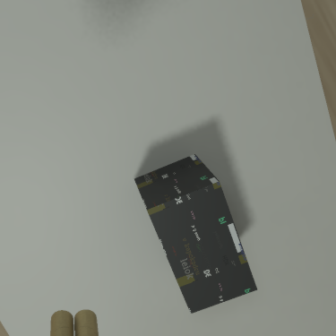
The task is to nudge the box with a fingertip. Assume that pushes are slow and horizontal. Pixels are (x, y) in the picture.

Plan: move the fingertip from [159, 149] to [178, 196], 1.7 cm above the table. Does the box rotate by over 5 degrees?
No.
